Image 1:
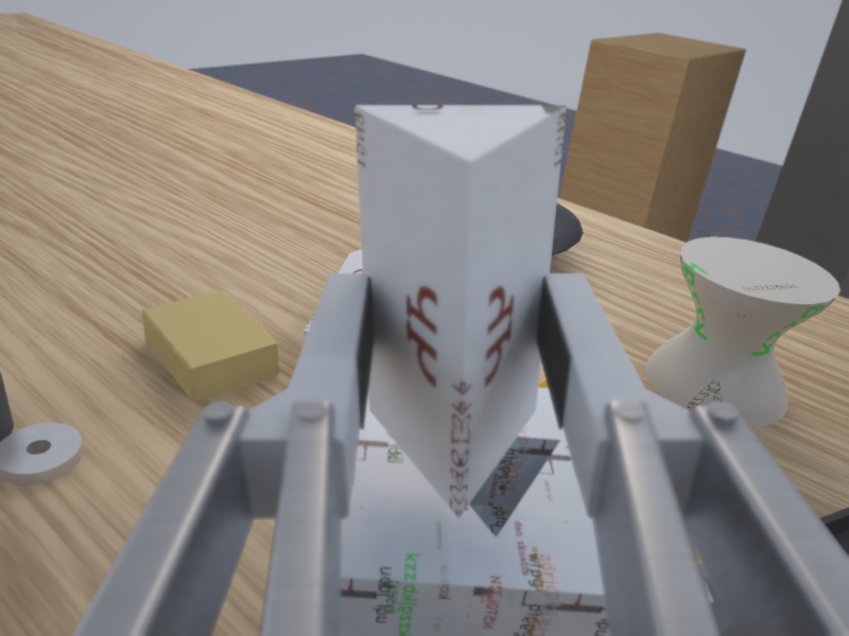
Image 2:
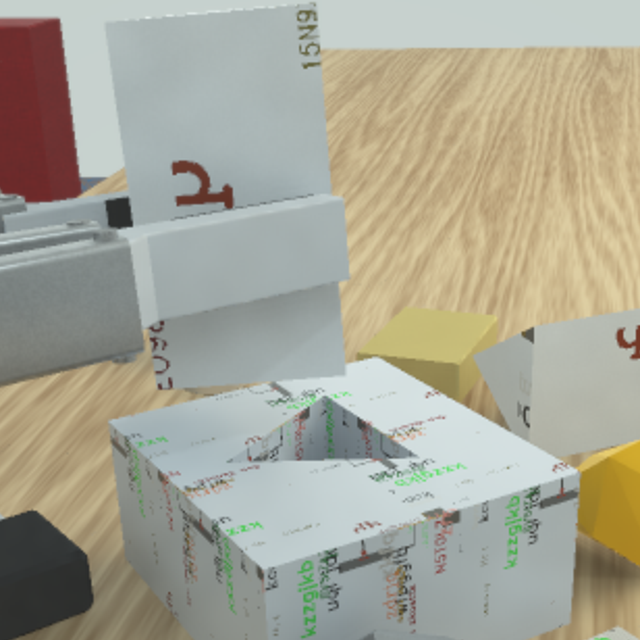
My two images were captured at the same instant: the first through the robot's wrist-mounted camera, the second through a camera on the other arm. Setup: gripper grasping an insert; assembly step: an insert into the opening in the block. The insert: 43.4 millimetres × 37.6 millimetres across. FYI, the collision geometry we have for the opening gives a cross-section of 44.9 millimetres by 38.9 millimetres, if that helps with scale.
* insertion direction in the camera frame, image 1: [-0.10, 0.86, 0.50]

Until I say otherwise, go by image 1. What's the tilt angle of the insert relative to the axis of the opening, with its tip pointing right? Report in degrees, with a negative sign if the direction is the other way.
5
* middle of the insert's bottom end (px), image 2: (255, 367)
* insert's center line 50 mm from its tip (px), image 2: (231, 149)

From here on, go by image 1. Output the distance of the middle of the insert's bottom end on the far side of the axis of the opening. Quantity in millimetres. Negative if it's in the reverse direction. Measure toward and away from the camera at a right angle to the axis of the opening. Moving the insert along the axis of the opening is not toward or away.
-13.3

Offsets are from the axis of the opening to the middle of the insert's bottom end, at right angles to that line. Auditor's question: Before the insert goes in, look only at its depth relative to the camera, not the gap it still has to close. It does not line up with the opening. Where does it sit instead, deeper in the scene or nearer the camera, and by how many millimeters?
Nearer the camera, 13.3 mm
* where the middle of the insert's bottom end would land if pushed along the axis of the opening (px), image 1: (446, 491)
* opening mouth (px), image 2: (323, 436)

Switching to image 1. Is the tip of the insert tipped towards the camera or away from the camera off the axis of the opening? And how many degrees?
away, 1°

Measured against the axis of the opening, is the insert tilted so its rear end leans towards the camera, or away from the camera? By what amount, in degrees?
towards, 1°
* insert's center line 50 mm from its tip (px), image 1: (459, 256)
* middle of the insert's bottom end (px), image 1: (454, 441)
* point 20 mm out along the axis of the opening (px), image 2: (320, 358)
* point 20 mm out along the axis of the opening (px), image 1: (498, 405)
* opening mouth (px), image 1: (487, 464)
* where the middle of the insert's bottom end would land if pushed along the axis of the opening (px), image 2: (259, 431)

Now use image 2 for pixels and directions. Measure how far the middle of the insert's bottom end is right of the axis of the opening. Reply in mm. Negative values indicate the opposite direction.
-15.5

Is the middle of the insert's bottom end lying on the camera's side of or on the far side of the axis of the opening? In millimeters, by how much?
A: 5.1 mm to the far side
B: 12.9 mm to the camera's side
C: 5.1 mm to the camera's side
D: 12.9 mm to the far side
A

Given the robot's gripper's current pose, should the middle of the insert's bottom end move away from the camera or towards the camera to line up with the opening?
towards
